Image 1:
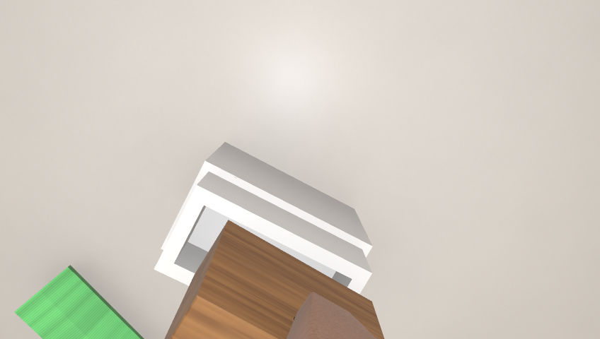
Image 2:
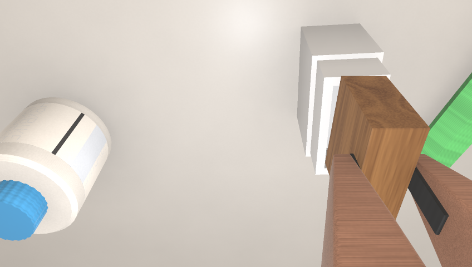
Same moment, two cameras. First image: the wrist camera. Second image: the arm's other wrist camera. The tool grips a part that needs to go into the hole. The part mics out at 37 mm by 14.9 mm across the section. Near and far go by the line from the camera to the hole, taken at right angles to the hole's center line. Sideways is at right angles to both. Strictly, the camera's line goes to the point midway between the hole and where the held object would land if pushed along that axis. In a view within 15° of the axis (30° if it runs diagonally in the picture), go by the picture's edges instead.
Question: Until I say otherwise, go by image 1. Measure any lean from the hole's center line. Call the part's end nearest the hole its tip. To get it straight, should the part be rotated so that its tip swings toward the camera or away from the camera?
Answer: Away from the camera

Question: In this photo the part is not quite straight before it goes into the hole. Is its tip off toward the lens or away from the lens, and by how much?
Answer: Toward the lens, 2°

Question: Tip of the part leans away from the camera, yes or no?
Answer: No

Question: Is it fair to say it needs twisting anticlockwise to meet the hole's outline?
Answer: Yes

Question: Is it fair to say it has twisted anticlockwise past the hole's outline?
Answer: No

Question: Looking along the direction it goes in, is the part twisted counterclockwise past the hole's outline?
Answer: No.

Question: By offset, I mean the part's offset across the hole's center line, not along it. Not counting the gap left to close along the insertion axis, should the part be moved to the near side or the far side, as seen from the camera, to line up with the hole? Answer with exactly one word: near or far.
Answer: near

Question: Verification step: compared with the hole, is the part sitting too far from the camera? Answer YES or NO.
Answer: YES

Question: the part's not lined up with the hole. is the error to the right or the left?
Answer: to the right

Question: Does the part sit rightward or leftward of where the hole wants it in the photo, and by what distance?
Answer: Rightward, 4.9 mm
